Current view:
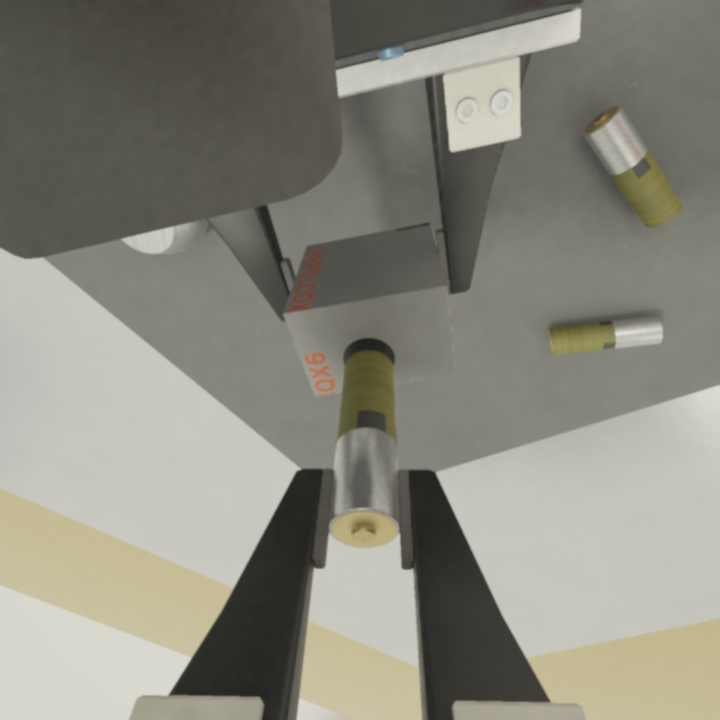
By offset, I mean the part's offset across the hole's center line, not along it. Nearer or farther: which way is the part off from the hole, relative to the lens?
Farther
